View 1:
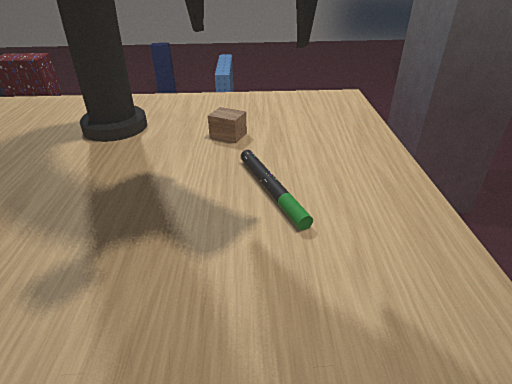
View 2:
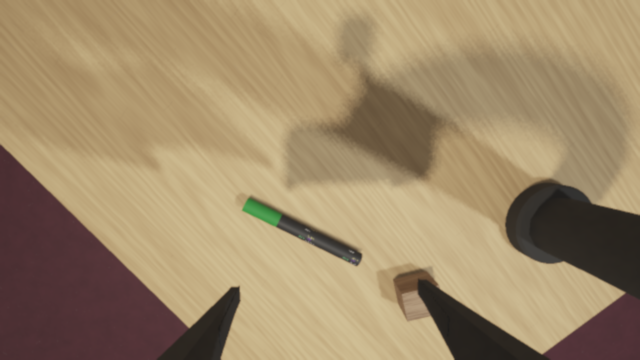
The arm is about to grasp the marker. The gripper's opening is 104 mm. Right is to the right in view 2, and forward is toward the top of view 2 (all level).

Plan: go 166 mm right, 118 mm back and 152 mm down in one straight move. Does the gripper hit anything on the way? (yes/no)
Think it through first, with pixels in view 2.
Path of the gripper's tip: (329, 289) to (458, 312)
Height above the table: 153 mm to 1 mm
After 219 mm, a finger hits the block at (405, 312).
Answer: yes
